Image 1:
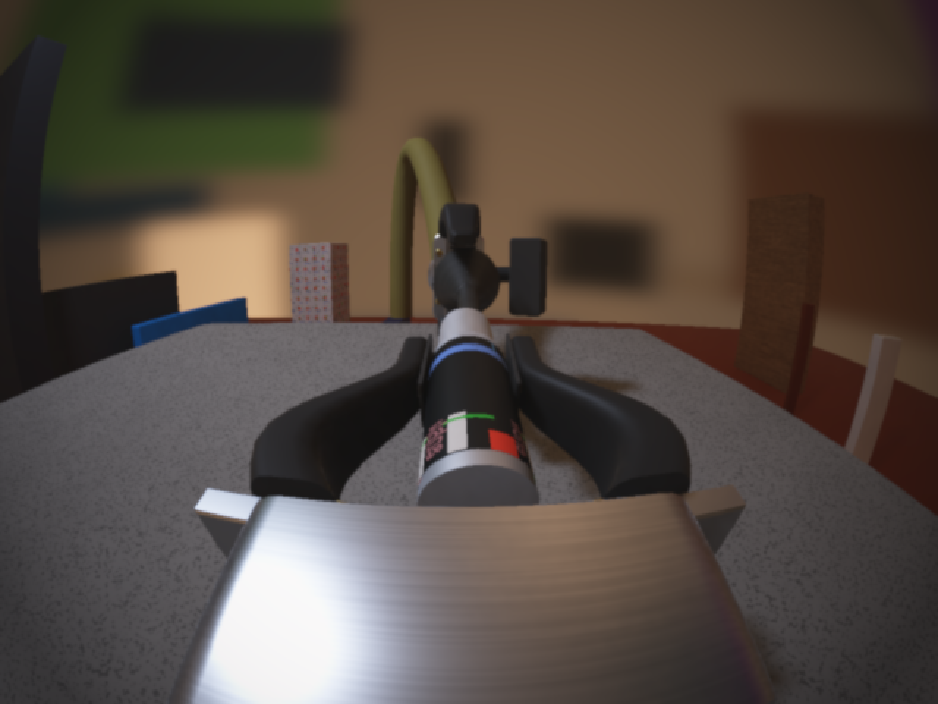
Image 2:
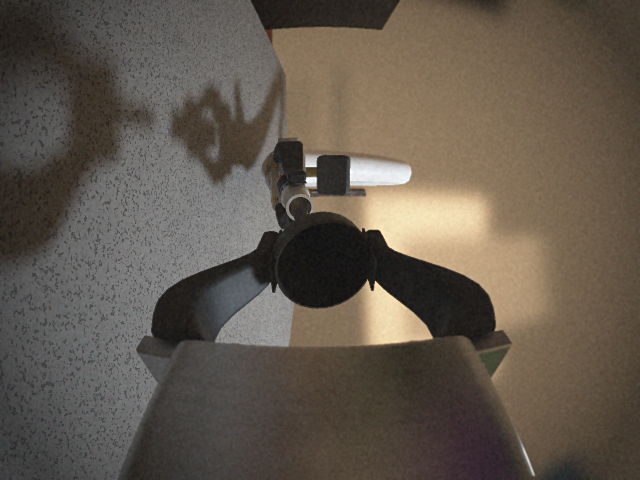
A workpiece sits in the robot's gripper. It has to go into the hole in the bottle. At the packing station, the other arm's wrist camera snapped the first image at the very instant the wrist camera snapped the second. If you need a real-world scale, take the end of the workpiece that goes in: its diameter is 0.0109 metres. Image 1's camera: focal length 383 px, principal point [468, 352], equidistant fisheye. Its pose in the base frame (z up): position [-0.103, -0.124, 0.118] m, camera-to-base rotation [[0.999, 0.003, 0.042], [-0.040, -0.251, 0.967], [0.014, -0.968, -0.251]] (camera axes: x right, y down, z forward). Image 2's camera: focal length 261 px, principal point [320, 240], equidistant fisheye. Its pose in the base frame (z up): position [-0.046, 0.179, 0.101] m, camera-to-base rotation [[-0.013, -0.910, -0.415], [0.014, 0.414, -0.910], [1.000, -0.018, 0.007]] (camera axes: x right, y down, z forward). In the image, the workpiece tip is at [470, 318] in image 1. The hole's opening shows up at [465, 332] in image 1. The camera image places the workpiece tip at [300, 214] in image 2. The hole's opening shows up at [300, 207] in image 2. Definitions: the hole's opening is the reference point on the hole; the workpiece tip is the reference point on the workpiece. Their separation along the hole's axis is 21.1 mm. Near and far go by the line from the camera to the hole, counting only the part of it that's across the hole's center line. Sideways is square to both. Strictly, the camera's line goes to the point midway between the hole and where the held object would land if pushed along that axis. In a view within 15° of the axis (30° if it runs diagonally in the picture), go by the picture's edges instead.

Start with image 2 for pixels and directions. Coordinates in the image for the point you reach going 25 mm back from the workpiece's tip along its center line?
[308, 230]
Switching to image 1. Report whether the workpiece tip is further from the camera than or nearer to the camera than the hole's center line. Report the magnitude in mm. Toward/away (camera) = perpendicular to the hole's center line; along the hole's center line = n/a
3 mm further
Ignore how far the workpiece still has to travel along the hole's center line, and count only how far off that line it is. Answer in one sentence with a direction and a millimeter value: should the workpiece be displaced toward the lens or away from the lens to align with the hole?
It should be displaced 3 mm toward the lens.
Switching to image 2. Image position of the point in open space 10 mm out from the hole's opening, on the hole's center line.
[302, 212]
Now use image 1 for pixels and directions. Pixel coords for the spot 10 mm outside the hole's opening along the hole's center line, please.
[464, 322]
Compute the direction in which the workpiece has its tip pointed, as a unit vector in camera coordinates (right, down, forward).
[0.04, 0.44, -0.90]
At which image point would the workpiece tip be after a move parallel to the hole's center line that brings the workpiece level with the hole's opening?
[472, 338]
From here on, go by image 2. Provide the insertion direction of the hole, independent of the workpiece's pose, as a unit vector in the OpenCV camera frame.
[-0.21, -0.40, 0.89]
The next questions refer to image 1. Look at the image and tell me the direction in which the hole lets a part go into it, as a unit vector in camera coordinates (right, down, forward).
[0.04, 0.43, -0.90]
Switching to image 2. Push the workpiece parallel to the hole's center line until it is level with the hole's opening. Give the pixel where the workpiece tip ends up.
[296, 204]
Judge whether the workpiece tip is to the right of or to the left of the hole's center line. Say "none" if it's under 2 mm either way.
none
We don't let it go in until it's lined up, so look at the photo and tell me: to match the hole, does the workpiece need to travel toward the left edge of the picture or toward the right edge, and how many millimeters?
Toward the right edge, 1 mm
